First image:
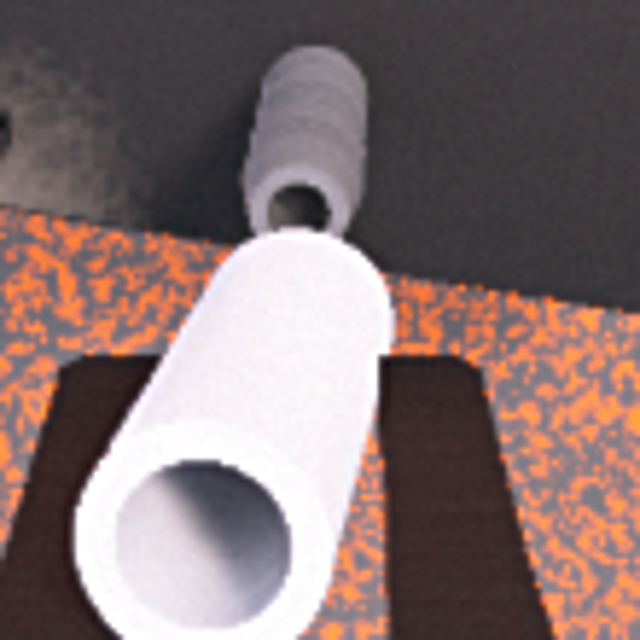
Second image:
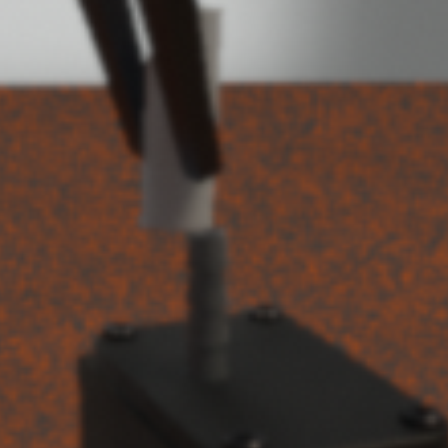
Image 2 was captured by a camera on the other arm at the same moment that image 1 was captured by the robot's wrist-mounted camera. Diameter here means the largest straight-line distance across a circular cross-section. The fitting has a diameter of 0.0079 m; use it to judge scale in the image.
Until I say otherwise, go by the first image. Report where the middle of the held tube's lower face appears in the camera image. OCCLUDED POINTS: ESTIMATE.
(298, 321)

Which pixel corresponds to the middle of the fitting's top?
(298, 213)

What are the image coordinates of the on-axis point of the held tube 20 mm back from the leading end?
(251, 432)

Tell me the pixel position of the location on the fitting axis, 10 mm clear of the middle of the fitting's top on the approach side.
(290, 270)

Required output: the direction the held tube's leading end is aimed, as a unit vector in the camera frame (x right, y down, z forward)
[0.13, -0.17, 0.98]

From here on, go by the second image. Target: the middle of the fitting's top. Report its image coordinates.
(208, 232)

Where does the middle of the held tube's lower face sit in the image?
(176, 227)

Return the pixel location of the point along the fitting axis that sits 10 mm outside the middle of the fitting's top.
(209, 173)

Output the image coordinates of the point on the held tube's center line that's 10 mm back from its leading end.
(178, 166)

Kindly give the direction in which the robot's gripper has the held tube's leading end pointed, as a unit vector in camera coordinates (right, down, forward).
[-0.02, 0.95, 0.30]

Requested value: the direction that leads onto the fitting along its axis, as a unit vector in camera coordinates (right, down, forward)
[0.03, 0.91, 0.40]

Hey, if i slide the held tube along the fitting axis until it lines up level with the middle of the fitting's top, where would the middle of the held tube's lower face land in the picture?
(175, 237)

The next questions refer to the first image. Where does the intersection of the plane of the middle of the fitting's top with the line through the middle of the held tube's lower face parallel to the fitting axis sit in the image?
(299, 310)

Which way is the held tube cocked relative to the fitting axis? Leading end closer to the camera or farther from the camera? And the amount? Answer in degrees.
5 degrees farther

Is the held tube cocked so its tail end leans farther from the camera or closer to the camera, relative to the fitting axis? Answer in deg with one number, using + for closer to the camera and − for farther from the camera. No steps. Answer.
5

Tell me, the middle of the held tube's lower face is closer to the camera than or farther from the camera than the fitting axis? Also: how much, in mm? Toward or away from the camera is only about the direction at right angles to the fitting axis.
6.4 mm farther

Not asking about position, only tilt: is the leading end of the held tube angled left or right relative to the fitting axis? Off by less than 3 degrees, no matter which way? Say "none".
Right

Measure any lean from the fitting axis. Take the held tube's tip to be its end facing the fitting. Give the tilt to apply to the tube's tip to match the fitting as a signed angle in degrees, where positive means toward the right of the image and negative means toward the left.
-5°

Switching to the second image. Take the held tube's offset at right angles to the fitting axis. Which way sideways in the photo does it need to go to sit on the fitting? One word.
right
